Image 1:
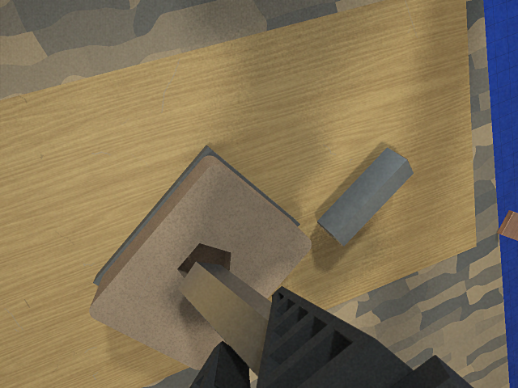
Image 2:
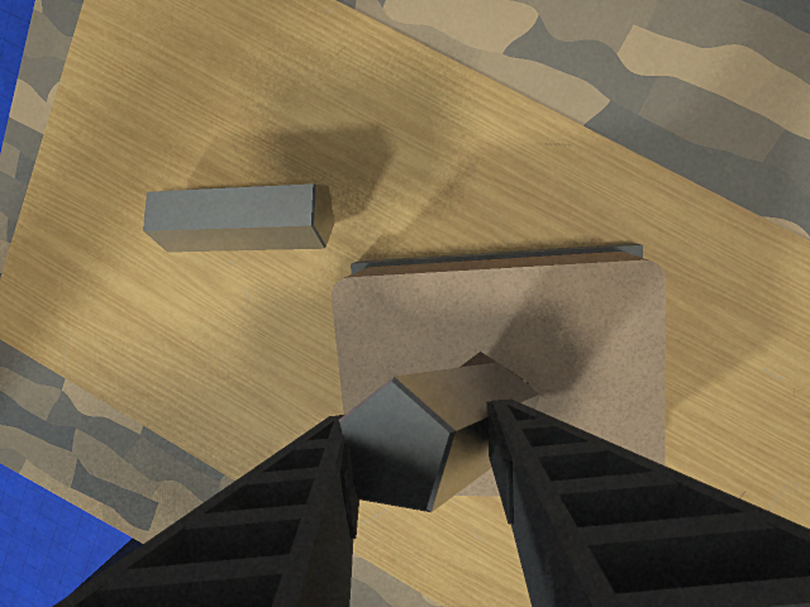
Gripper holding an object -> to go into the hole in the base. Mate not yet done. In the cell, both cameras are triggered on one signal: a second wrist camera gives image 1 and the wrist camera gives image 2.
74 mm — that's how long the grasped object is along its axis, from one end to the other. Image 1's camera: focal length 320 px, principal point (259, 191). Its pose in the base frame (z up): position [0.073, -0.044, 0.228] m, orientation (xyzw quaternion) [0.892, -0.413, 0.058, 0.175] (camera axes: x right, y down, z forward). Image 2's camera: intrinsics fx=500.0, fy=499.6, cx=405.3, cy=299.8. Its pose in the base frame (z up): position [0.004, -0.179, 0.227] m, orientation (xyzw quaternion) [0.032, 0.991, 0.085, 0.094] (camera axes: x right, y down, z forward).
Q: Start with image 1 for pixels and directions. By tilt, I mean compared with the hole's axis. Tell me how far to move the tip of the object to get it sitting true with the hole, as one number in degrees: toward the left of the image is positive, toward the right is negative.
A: -21.9°
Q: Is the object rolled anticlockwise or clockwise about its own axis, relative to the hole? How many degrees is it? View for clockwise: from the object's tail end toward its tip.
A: 0.0 deg
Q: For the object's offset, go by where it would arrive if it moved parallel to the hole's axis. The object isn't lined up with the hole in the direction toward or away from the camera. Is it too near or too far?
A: Too far
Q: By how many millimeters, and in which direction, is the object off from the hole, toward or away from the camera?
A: 3.8 mm away from the camera
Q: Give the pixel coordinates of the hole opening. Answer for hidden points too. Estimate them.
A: (206, 268)
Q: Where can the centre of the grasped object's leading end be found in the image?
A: (201, 282)
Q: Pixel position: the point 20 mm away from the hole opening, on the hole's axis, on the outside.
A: (210, 287)
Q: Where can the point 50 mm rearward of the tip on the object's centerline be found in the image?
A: (253, 329)
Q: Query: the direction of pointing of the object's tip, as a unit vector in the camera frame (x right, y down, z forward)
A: [-0.59, -0.19, 0.79]
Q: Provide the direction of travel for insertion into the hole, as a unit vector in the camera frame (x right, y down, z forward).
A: [-0.25, -0.26, 0.93]
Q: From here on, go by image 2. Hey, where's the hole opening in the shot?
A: (482, 397)
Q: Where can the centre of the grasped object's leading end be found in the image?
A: (499, 405)
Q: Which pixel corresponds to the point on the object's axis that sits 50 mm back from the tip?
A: (439, 429)
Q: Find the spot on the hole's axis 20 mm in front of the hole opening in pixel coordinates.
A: (480, 421)
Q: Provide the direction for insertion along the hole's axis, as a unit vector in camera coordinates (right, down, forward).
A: [0.18, -0.18, 0.97]
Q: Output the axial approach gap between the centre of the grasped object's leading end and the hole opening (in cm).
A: 0.72 cm
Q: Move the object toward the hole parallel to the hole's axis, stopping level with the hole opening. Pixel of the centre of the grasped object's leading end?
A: (499, 397)
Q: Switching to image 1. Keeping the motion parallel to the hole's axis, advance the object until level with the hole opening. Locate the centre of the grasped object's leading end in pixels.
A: (200, 275)
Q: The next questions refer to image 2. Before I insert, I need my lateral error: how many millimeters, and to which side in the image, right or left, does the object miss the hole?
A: 5.6 mm, right
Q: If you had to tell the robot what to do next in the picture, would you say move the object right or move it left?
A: I'd say move it left.
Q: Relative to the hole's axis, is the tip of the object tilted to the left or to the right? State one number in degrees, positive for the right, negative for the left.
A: +17.3
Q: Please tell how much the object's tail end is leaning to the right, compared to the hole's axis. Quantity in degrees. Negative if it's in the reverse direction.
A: -17.3
